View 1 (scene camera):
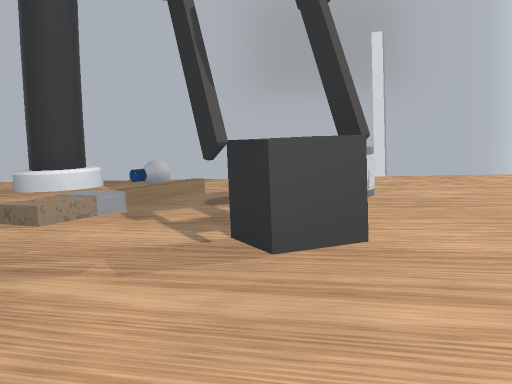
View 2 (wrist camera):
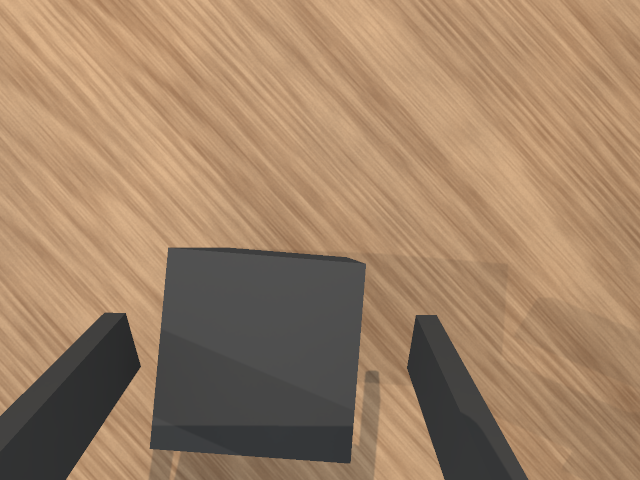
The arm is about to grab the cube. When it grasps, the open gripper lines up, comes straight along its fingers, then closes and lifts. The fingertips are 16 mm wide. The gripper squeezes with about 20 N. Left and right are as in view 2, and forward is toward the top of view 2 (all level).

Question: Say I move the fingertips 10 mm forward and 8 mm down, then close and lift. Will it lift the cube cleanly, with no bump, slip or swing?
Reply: Yes

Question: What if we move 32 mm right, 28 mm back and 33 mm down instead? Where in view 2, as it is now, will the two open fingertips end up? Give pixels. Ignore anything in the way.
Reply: (280, 392) and (472, 393)

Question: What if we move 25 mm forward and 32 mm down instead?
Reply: (189, 238) and (382, 240)

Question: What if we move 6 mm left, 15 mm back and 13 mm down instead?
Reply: (140, 377) and (376, 378)

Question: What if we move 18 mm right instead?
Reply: (212, 337) and (483, 338)

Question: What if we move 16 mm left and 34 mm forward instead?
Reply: (73, 196) and (345, 200)

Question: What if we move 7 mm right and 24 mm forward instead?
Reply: (165, 240) and (436, 243)
